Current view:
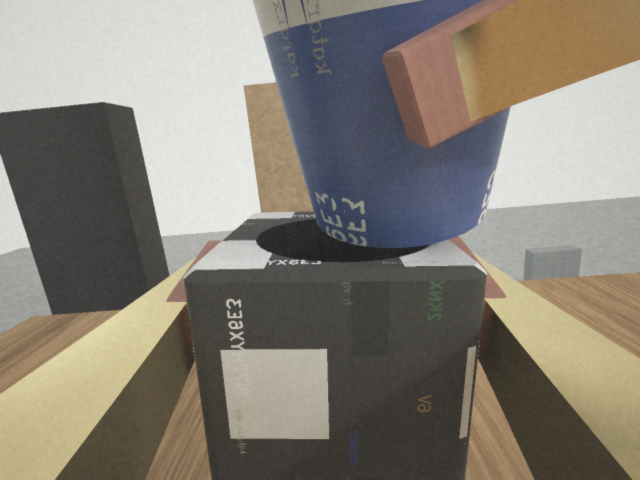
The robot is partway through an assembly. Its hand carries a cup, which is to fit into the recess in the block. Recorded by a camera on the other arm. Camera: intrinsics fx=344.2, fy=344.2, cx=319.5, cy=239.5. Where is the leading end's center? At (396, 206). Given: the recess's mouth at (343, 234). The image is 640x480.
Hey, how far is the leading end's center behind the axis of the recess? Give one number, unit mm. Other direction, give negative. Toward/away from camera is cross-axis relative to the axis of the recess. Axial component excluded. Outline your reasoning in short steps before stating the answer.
Leading end at (396, 206), recess at (343, 234)
Gap along the axis ≈ 7.4 mm
Pushed straight in, it lands at (395, 230)
Its miss has a component of 3.8 px away from the viewer
Scale that way ≈ 0.8 px/mm
Offset = 3.8 / 0.8 = 4.7 mm
=> 4.7
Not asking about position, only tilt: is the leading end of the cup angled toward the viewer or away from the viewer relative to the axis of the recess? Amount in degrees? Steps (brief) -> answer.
If it were straight, the cup would be seen about 80° from end-on
It's seen about 66° from end-on
Its tail end leans 80 - 66 = 14° toward the viewer, so its leading end points away from the viewer
=> Away, 14°
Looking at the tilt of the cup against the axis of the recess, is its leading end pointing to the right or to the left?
Right
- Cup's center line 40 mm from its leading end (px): (390, 56)
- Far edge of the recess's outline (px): (348, 217)
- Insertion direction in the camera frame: [0.03, 0.97, 0.26]
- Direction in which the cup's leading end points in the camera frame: [0.14, 0.87, 0.47]
